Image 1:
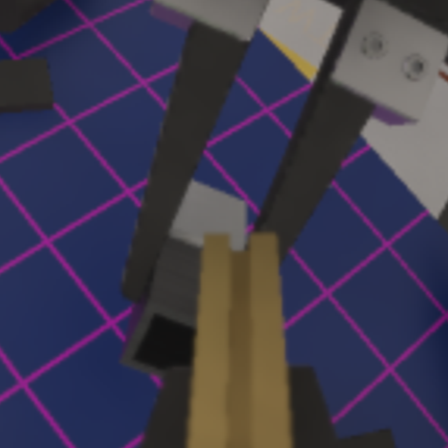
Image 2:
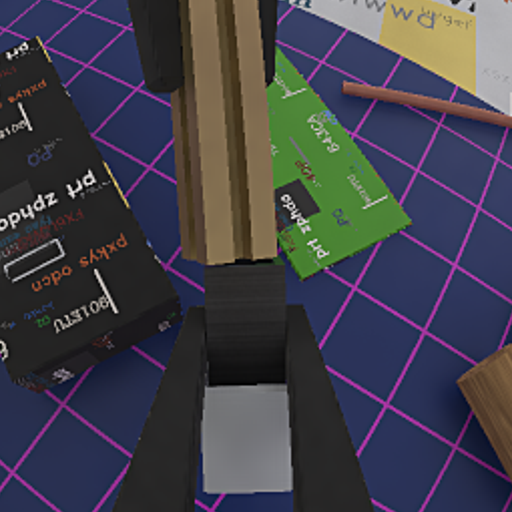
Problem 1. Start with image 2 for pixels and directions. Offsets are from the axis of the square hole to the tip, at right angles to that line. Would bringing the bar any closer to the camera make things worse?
Yes
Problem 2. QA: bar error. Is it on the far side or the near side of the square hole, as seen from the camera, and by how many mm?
Near side, 20.8 mm
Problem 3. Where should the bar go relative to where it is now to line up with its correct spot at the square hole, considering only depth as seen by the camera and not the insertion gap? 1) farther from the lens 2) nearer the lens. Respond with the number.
1
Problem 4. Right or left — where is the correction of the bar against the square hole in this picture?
Right
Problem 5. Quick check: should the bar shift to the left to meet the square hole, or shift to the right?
It should shift to the right.
